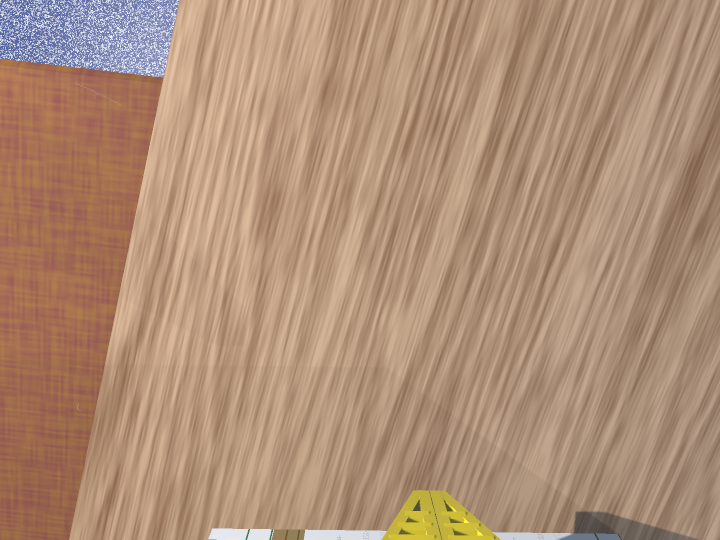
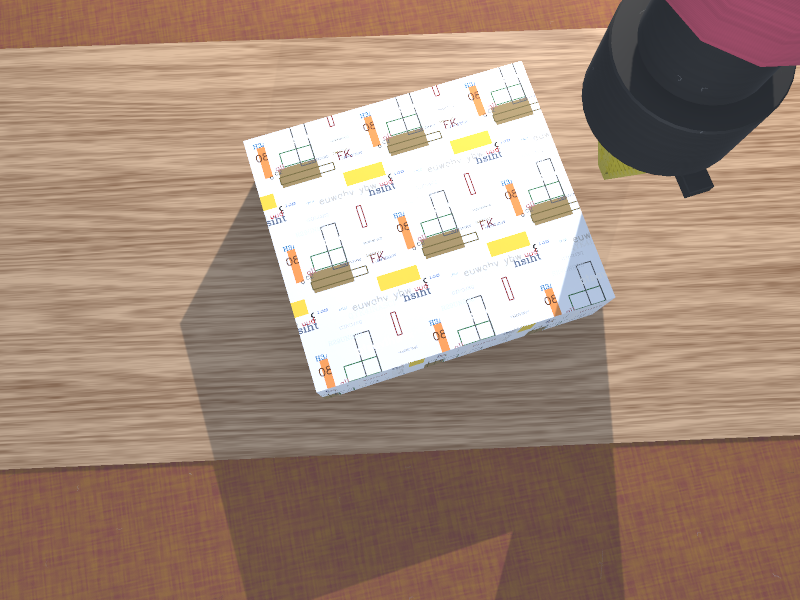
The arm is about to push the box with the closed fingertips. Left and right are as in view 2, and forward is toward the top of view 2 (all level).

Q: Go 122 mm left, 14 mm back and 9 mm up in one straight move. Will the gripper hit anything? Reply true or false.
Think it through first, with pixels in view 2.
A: Path of the gripper's tip: (611, 169) to (383, 187)
Height above the table: 31 mm to 40 mm
After 21 mm, a finger hits the box at (559, 157).
Answer: true
